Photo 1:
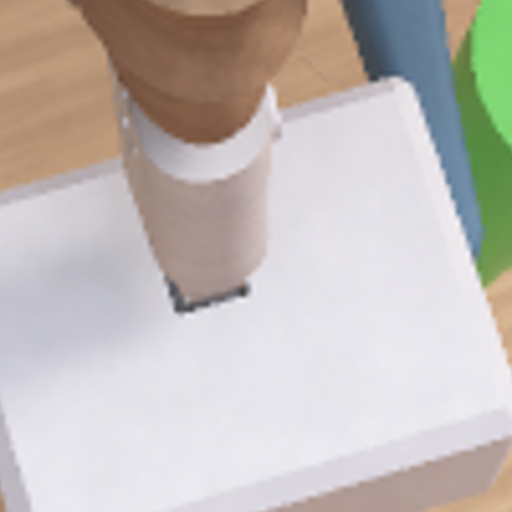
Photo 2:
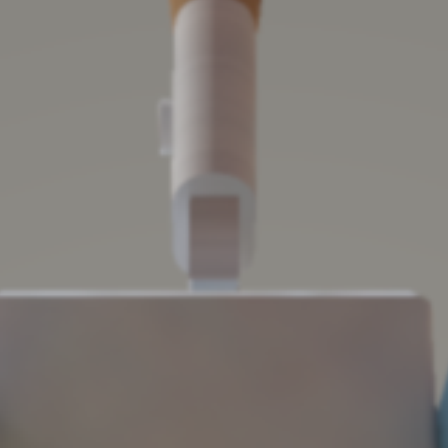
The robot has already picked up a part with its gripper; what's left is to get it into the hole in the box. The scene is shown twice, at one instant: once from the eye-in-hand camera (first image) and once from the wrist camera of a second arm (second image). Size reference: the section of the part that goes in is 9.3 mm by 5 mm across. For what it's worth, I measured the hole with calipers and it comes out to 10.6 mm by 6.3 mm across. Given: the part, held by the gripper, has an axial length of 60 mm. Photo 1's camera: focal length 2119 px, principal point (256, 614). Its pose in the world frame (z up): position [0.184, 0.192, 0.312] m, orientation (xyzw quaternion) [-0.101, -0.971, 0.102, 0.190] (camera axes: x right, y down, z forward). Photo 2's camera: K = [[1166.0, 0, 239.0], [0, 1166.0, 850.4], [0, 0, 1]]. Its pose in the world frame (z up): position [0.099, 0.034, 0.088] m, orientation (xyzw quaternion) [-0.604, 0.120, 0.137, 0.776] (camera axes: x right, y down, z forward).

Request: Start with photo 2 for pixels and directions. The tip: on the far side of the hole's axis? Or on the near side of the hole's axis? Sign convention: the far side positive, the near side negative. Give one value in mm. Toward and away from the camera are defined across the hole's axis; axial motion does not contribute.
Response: 1.8
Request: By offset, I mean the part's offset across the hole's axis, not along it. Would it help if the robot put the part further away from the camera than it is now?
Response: No
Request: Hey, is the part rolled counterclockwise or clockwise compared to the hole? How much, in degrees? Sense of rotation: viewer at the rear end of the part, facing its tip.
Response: Counterclockwise, 1.3°
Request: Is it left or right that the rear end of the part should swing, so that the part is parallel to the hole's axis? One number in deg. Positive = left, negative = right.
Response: 0.0
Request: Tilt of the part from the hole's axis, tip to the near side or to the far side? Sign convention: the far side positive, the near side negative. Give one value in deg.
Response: 0.0
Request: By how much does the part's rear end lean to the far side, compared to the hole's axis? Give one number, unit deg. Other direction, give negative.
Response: 0.0
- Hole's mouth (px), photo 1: (194, 244)
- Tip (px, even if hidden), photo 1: (197, 242)
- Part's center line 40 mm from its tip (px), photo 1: (182, 11)
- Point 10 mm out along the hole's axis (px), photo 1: (191, 199)
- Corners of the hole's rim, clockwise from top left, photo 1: (138, 196), (212, 174), (251, 293), (176, 316)
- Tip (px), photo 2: (213, 310)
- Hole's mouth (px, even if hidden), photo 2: (211, 345)
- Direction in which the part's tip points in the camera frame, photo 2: [0.00, 0.97, -0.23]
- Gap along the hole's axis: 5.5 mm
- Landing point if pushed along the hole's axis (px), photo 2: (213, 357)
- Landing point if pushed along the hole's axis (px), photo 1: (199, 265)
